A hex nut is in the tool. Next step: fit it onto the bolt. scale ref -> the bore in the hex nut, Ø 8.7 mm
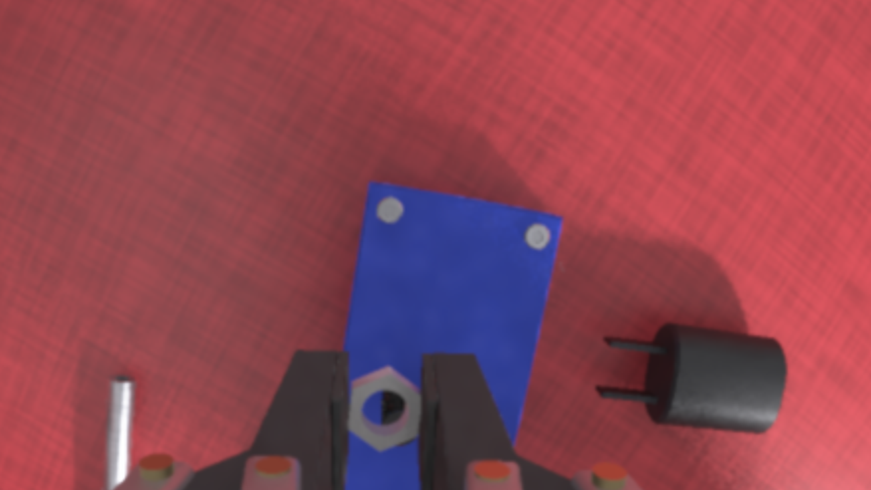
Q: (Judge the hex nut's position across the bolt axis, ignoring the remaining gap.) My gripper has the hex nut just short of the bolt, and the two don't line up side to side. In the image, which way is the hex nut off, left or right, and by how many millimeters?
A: Left, 3.1 mm
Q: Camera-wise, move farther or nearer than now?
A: Farther
